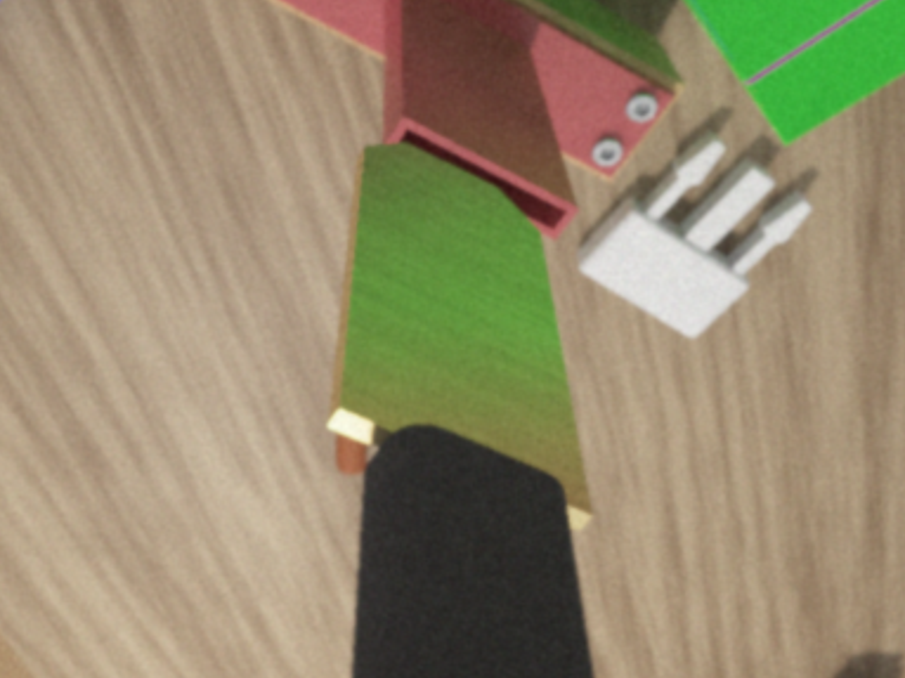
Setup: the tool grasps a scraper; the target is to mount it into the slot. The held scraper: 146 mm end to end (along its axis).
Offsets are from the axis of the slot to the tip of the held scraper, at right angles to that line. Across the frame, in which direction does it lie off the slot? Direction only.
left

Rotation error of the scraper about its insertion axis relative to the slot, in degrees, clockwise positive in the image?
-2

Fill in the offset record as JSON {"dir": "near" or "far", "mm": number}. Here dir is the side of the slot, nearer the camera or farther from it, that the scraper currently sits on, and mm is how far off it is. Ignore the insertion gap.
{"dir": "near", "mm": 8}

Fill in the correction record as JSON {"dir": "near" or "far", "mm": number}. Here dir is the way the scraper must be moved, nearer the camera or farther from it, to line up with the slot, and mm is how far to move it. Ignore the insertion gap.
{"dir": "far", "mm": 8}
